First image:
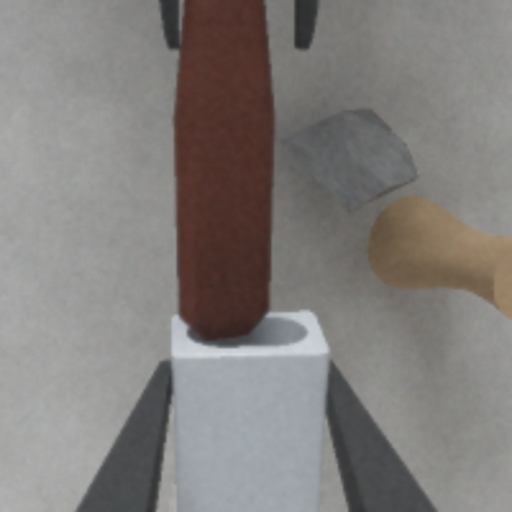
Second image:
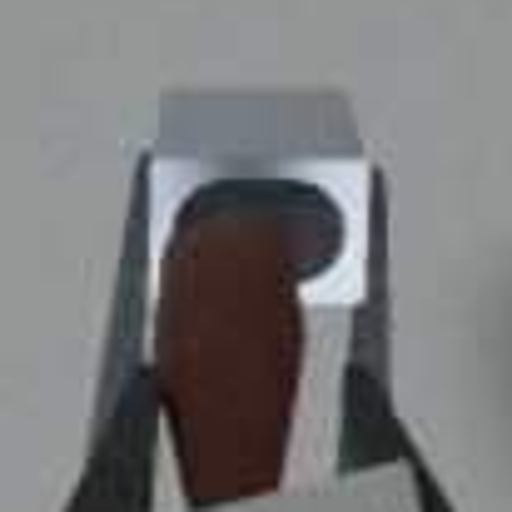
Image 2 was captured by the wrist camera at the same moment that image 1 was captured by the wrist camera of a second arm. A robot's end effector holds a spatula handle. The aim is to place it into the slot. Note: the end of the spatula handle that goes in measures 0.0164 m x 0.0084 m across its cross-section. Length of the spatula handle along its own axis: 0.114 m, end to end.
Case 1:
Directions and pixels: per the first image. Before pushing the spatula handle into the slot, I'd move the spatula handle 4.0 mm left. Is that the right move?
Not yet. That move goes the wrong way. Turn the spatula handle 16 degrees clockwise, as seen from its back end. Move the spatula handle 4.0 mm right. Then slide it straight in.
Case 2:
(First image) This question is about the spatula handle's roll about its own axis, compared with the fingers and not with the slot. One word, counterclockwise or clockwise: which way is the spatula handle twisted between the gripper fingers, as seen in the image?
counterclockwise
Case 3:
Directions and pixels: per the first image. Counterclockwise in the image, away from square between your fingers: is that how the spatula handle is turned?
Yes
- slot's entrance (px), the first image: (247, 331)
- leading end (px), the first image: (224, 332)
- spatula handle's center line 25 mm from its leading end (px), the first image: (224, 192)
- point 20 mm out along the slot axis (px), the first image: (248, 221)
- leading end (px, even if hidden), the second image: (226, 238)
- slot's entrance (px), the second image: (259, 232)
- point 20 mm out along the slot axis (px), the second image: (263, 285)
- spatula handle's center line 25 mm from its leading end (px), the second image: (228, 308)
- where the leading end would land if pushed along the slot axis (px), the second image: (226, 238)
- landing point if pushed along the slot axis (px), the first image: (224, 333)
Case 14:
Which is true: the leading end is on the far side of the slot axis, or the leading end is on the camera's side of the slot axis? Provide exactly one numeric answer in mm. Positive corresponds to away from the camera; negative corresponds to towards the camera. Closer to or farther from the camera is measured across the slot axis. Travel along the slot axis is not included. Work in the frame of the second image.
0.5
